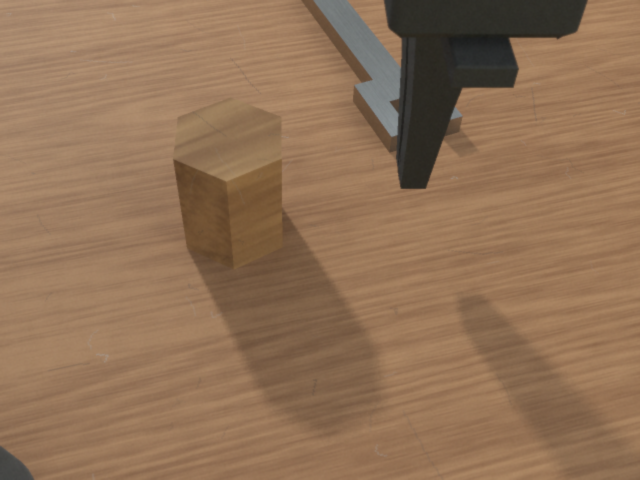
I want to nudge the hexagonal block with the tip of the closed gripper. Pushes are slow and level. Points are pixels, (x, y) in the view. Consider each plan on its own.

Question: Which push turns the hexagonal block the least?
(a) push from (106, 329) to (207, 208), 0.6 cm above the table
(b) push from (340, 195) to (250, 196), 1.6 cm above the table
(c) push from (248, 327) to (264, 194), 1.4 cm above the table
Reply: (b)
